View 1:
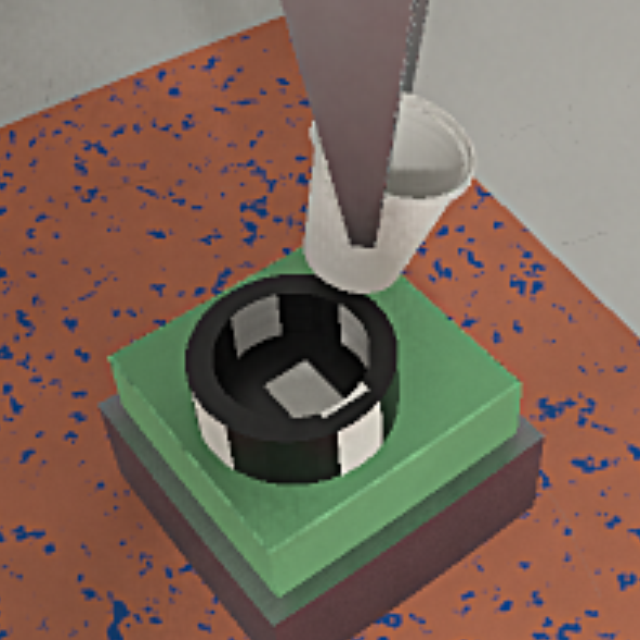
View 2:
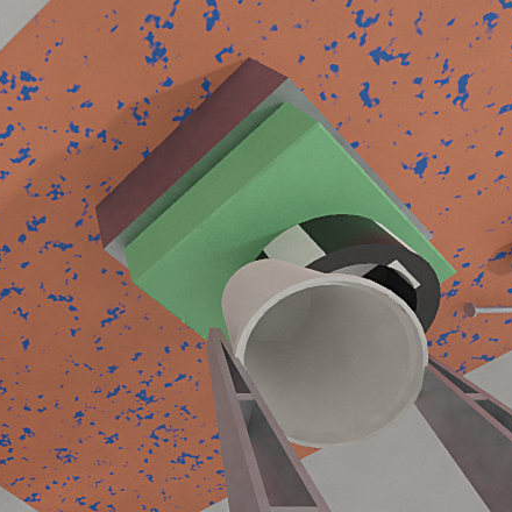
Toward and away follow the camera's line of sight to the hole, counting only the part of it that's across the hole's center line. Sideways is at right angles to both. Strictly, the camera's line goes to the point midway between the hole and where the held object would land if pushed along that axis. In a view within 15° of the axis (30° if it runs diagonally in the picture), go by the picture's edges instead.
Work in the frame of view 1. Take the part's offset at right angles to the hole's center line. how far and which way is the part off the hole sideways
17.3 mm right

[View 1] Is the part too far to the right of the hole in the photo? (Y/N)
Y

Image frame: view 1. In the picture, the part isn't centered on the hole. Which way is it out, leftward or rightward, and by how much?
Rightward, 17.3 mm

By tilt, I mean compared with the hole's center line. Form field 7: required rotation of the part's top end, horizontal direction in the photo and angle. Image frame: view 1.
Left, 17°

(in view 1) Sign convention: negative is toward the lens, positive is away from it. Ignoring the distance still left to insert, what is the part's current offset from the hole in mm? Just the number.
26.0

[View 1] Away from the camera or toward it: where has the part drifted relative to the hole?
Away from it

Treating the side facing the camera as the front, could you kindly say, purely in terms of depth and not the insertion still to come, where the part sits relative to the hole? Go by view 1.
Behind it
